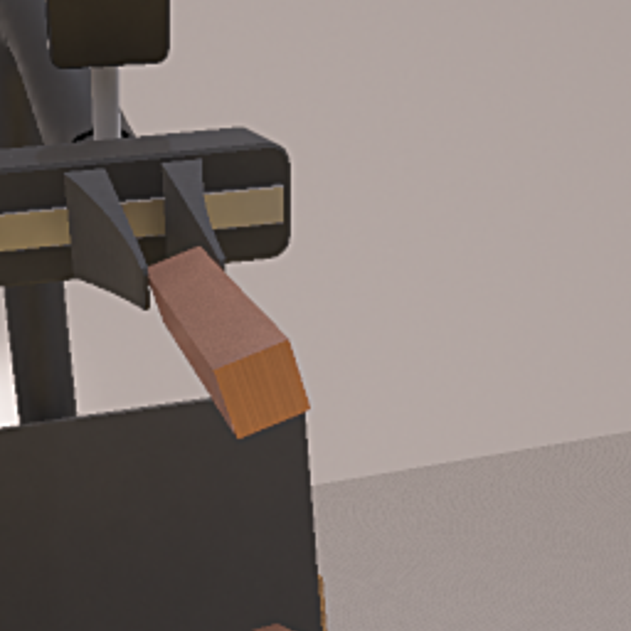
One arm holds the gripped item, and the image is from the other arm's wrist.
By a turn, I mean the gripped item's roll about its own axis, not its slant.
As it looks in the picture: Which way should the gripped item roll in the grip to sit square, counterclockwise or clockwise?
clockwise
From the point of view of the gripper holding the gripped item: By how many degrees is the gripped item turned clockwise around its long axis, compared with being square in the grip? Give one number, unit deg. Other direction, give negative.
16.3
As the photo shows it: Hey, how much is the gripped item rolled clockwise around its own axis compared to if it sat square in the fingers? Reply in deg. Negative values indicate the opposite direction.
-16.3
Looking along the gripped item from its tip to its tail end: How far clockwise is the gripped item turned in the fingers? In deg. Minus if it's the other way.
-16.3
